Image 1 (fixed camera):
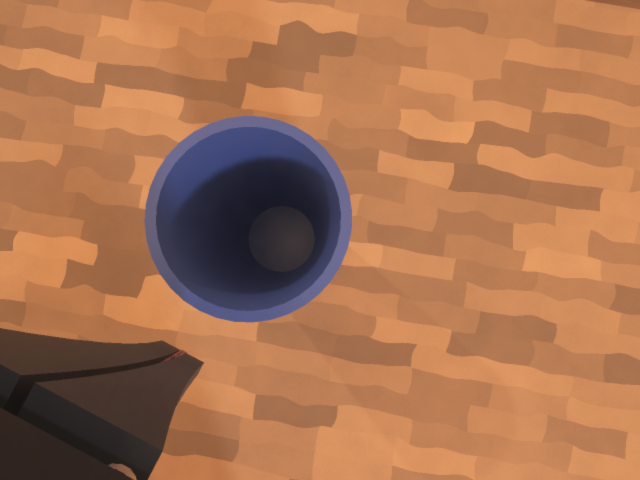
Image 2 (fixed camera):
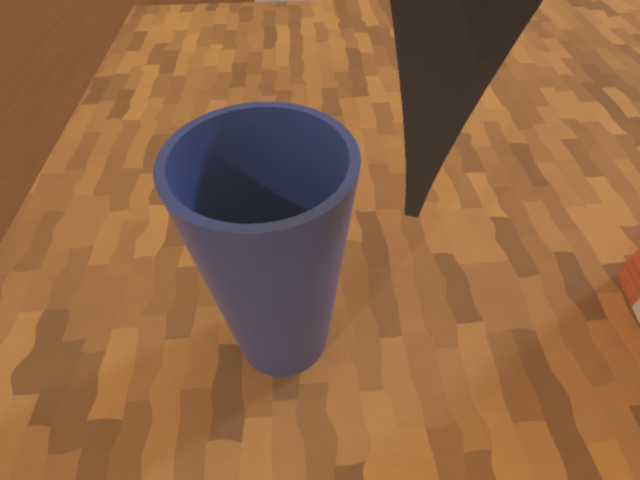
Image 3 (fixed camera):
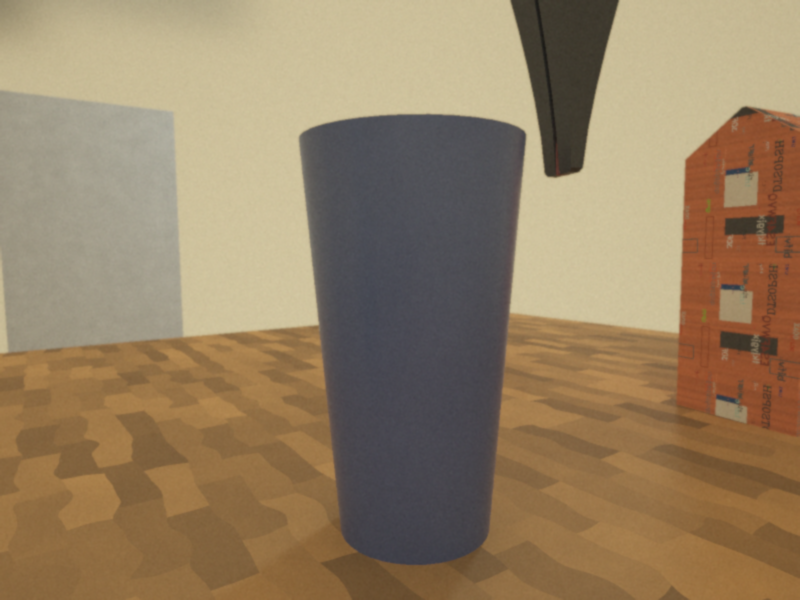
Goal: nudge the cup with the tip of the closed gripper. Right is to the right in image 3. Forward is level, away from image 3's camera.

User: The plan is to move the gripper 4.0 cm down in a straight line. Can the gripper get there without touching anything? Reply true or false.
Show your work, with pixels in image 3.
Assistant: Path of the gripper's tip: (563, 175) to (560, 300)
Height above the table: 10.6 cm to 6.7 cm
Nothing is in the way.
Answer: true
